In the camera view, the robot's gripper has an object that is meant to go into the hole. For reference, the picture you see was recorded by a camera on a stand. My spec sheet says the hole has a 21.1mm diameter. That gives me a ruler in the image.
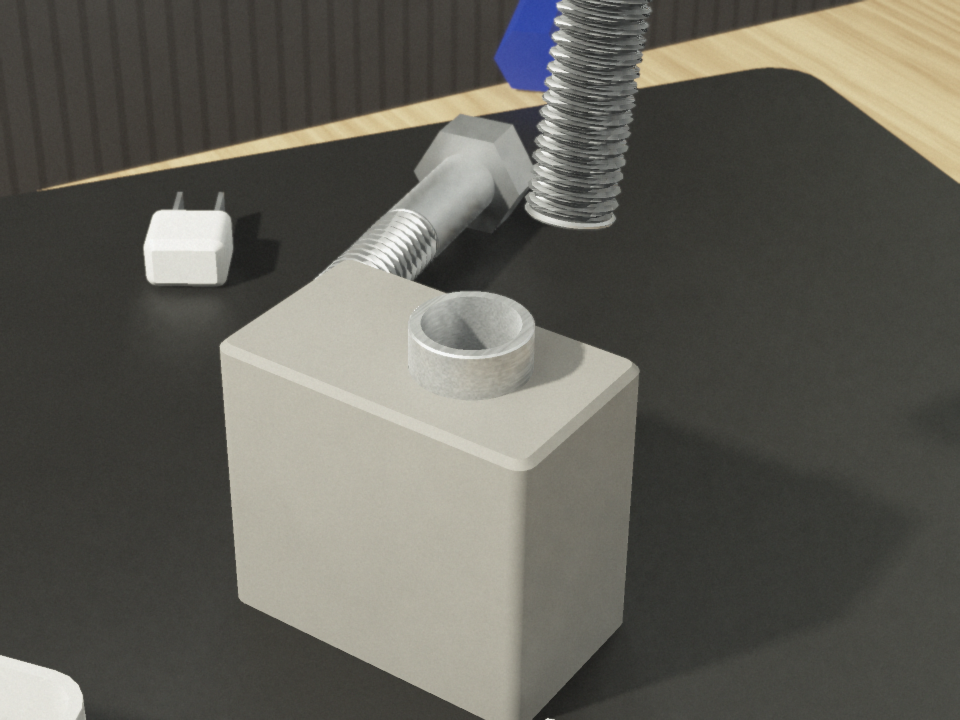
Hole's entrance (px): (471, 322)
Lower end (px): (569, 216)
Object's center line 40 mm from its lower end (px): (599, 32)
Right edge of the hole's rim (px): (522, 324)
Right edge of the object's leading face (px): (611, 222)
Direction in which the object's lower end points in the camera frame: [-0.14, 0.91, 0.38]
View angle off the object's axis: 72°
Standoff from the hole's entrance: 12 mm
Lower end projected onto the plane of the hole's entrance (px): (567, 265)
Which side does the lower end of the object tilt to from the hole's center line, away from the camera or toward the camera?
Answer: Toward
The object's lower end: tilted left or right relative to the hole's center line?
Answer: Left
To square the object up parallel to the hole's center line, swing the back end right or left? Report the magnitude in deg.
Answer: Left, 7°
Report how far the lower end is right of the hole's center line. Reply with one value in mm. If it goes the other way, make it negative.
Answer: 20
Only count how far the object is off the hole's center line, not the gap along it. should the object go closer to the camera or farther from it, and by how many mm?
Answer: closer to the camera, 25 mm
